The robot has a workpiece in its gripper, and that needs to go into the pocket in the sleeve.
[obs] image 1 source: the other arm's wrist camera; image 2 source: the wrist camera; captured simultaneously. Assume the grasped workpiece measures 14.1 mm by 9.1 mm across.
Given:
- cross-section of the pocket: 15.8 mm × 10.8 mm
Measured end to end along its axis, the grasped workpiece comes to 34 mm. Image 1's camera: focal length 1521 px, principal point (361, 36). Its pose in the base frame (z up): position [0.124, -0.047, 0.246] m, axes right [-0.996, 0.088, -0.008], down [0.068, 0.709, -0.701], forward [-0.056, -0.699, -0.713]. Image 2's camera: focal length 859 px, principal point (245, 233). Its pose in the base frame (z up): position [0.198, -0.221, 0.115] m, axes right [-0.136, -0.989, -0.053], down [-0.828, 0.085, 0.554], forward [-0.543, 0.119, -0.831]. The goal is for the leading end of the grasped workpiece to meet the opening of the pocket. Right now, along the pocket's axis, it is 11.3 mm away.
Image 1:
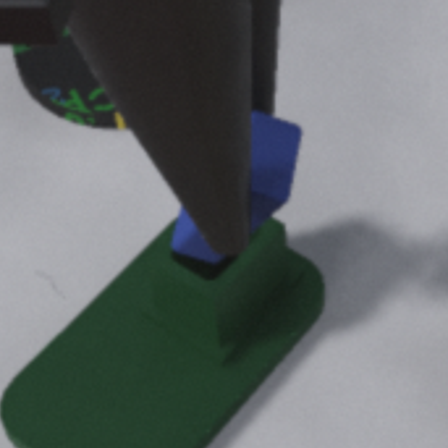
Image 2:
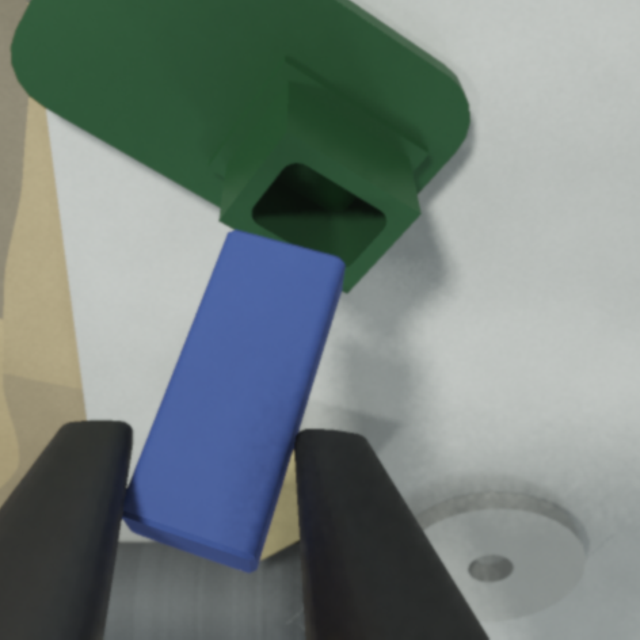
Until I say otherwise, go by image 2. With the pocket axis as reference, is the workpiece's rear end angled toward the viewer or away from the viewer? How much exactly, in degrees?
Away, 26°
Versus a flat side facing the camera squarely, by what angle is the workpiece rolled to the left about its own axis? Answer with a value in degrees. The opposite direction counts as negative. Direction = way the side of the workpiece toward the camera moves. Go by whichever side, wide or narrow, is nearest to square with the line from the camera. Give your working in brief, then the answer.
Across its tip, its midline runs from (233, 245) to (340, 275)
Square to the camera, that would run from (233, 242) to (339, 278)
So it's rolled about 9° to the left
=> +9
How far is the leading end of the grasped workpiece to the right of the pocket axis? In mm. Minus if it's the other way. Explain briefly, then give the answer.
Tip at (286, 260), pocket at (318, 217)
Gap along the axis ≈ 11.3 mm
Pushed straight in, it lands at (287, 209)
Its miss has a component of 31.4 px to the left
Scale that way ≈ 7.79 px/mm
Offset = 31.4 / 7.79 = 4.0 mm
=> -4.0
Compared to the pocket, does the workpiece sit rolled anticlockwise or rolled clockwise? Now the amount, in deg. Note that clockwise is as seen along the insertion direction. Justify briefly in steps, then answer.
Across its tip, its midline runs from (233, 245) to (340, 275)
Matched to the pocket, that would run from (239, 233) to (331, 285)
So it's rolled about 30° anticlockwise
=> Anticlockwise, 30°
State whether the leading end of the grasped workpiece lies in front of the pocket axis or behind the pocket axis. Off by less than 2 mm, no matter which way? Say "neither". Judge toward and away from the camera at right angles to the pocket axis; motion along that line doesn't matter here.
neither
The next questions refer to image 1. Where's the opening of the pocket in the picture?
(216, 241)
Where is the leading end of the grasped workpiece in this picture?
(202, 220)
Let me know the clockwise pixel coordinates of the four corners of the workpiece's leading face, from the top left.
(188, 180), (231, 193), (216, 262), (172, 248)
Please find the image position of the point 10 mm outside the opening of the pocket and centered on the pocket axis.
(212, 207)
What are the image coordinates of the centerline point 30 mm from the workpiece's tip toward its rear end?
(262, 163)
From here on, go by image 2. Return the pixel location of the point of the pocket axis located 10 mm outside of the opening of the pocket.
(320, 263)
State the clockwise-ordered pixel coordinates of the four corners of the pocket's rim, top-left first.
(292, 156), (393, 218), (343, 273), (244, 217)
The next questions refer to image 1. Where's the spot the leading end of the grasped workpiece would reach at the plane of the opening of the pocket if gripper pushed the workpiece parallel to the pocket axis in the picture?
(207, 259)
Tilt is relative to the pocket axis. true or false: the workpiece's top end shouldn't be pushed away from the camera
false
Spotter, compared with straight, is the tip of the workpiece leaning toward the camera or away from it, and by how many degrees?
Away from the camera, 22°
